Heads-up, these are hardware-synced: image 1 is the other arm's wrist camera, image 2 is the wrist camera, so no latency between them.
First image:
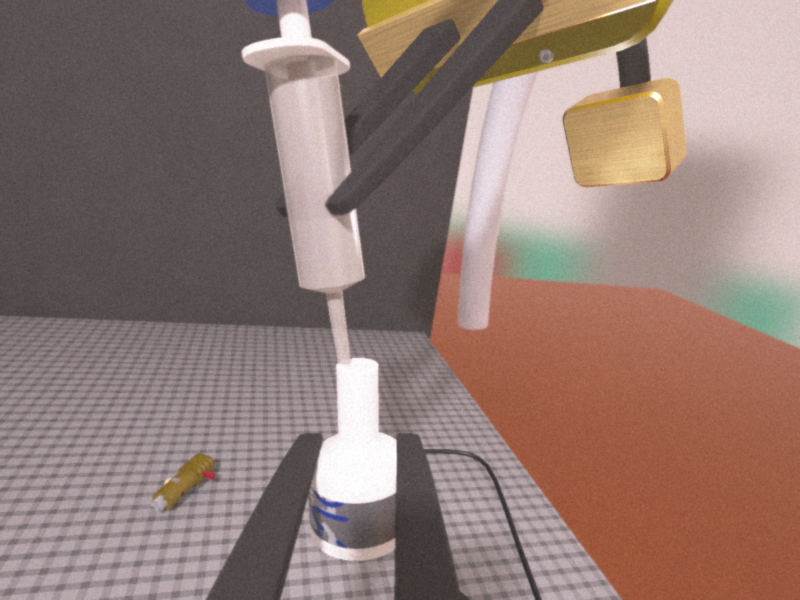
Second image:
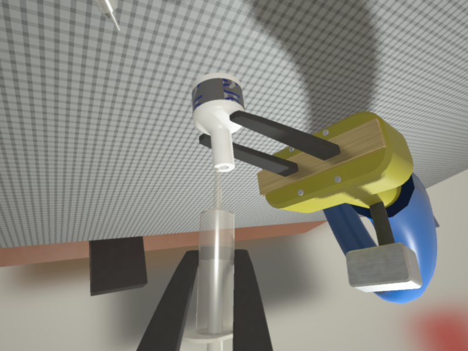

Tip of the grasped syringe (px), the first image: (344, 361)
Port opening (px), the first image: (357, 365)
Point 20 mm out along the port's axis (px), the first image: (356, 299)
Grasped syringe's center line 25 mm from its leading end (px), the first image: (331, 277)
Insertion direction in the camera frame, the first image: [0.00, 0.97, 0.25]
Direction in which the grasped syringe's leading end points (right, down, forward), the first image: [0.11, 0.97, 0.22]
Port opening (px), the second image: (224, 167)
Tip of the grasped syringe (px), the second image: (218, 171)
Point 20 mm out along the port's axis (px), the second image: (227, 201)
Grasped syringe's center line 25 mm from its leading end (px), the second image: (217, 215)
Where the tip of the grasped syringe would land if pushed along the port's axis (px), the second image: (217, 169)
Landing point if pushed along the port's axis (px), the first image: (344, 364)
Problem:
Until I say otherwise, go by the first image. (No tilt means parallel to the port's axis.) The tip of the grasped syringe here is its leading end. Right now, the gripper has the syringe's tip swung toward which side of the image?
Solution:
Right
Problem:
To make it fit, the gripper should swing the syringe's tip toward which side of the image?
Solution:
Left
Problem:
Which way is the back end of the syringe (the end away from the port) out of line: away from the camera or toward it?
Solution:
Away from the camera
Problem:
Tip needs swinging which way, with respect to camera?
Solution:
Away from the camera.
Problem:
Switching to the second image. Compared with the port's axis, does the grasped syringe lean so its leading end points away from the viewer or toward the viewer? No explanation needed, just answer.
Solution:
Toward
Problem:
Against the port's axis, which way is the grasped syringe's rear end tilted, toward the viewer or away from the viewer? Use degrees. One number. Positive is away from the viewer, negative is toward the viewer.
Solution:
4
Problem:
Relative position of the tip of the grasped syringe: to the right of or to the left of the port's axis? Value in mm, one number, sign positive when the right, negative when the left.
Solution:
-4
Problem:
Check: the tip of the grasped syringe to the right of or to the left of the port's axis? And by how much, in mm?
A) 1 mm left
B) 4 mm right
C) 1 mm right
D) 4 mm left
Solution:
D
